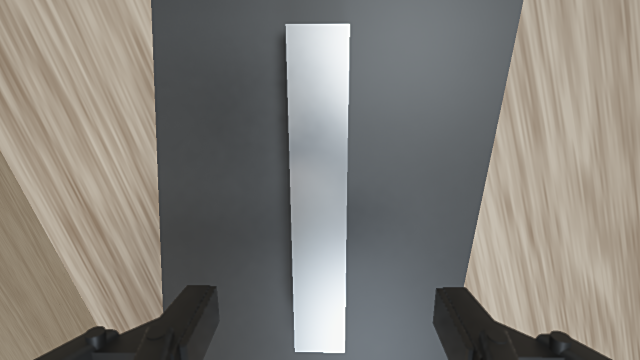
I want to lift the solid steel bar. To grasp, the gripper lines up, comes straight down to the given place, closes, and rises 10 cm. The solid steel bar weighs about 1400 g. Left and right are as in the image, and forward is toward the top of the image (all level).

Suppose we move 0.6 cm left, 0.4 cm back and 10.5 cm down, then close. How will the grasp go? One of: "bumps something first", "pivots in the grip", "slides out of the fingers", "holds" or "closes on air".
holds

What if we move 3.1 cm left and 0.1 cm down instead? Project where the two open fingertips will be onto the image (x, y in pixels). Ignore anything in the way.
[123, 300] and [335, 302]

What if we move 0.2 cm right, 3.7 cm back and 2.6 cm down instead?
[247, 345] and [413, 347]
